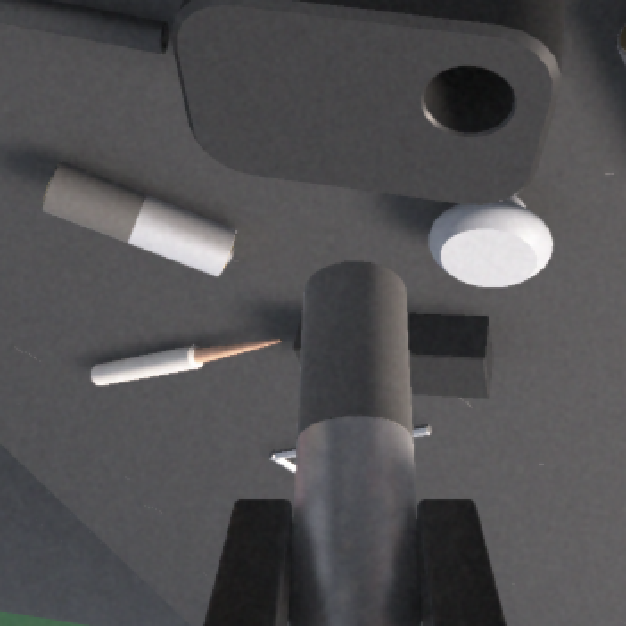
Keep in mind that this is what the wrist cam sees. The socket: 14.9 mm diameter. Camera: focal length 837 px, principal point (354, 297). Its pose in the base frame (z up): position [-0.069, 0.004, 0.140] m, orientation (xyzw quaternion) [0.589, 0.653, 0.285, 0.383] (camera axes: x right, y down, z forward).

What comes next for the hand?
Tilt the grasped battery's back end 9° left and 5° farther from the camera, pivoting on its leading end. Move the grasped battery 12.3 mm right and 1.4 mm farther from the camera. Then slide it straight in.

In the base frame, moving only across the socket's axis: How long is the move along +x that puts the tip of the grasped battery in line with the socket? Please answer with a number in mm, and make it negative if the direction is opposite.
1.8

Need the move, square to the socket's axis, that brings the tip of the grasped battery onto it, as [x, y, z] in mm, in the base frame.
[1.8, 12.3, 0.0]

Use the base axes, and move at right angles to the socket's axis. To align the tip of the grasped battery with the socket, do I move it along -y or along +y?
+y

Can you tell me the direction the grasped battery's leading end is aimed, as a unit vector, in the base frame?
[0.07, -0.16, -0.98]
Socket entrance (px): (468, 102)
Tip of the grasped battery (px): (354, 291)
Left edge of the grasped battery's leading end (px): (303, 290)
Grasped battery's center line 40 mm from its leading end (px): (354, 577)
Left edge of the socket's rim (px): (424, 96)
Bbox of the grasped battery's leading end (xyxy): [304, 259, 405, 321]
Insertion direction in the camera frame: [0.16, -0.82, 0.54]
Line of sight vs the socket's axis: 43°
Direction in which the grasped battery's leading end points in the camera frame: [0.00, -0.79, 0.61]
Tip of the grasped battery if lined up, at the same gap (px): (441, 311)
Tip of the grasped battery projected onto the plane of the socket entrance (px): (396, 85)
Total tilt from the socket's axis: 10°
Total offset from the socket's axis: 12.4 mm
